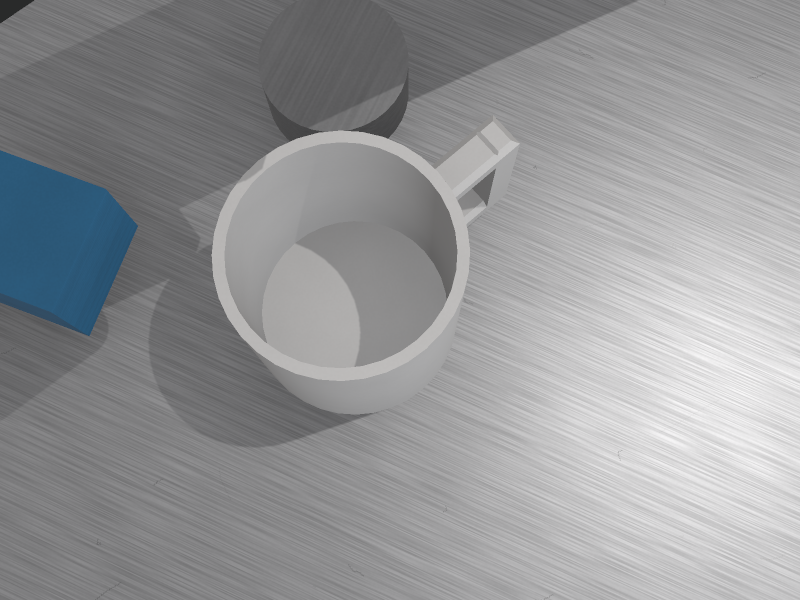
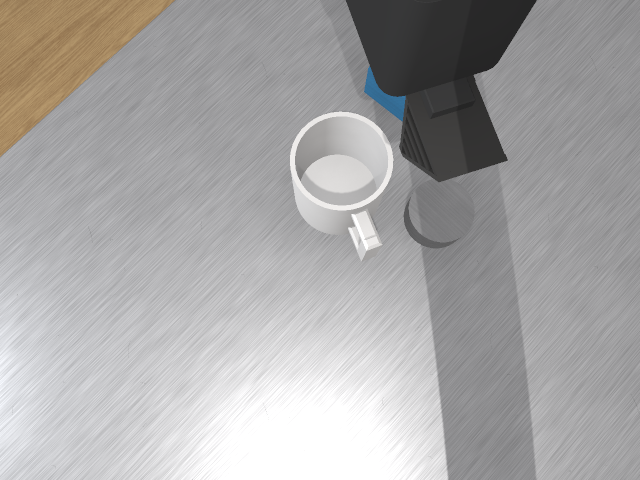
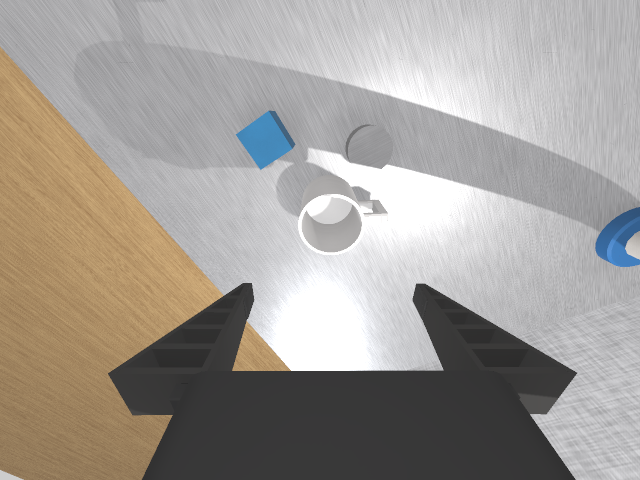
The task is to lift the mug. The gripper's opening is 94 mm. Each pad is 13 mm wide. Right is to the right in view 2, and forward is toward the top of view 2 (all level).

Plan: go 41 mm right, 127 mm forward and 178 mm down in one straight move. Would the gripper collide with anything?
Yes.
